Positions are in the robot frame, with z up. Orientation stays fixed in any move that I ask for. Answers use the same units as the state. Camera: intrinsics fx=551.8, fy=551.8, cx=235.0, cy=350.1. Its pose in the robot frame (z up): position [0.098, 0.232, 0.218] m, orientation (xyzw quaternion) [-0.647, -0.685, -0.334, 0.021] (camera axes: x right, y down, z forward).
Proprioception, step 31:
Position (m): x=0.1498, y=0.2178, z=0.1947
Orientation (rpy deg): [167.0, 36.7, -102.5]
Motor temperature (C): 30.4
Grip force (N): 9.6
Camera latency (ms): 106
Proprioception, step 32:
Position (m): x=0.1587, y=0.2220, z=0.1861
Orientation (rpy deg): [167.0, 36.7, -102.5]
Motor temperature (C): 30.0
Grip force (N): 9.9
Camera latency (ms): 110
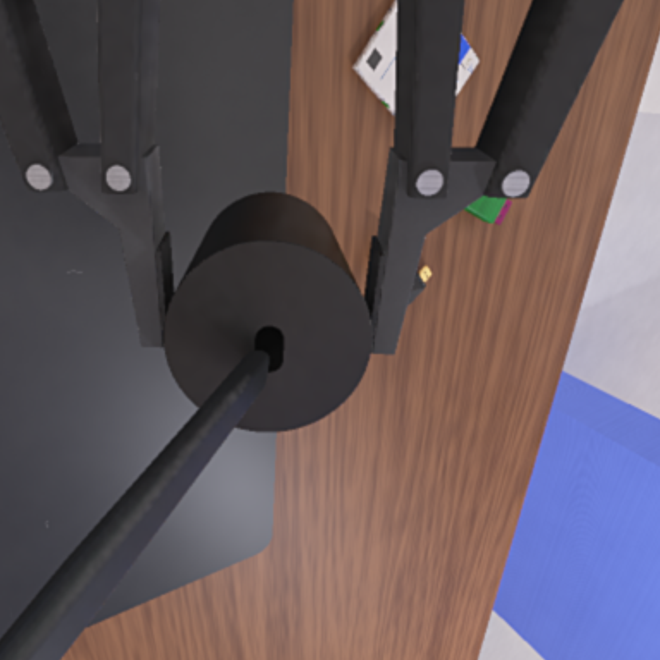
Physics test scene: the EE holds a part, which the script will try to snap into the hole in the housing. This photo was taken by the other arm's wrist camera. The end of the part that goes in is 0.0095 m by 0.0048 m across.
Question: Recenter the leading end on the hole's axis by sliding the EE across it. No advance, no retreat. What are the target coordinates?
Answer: x=0.1557, y=0.2228, z=0.1866

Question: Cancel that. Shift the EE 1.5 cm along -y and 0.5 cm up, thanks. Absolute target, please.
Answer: x=0.1587, y=0.2070, z=0.1911
